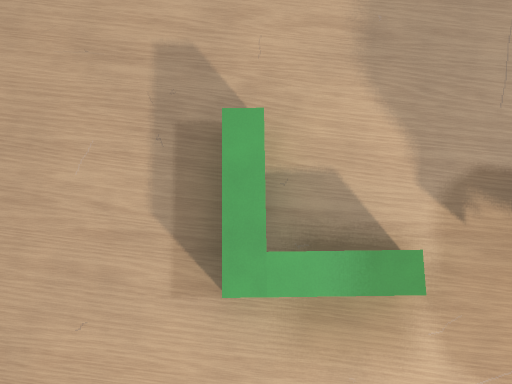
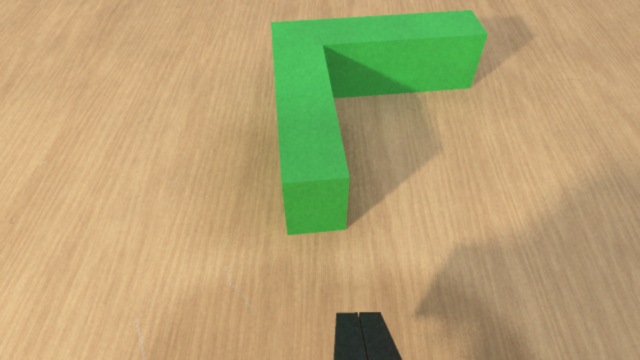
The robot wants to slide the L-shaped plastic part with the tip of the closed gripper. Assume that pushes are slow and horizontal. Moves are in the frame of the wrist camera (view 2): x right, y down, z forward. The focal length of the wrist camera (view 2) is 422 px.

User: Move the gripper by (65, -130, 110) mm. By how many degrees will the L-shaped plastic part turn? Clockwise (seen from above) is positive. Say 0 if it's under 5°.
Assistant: -23

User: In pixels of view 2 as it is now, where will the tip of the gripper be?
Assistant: (465, 7)

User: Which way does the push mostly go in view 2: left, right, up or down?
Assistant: up
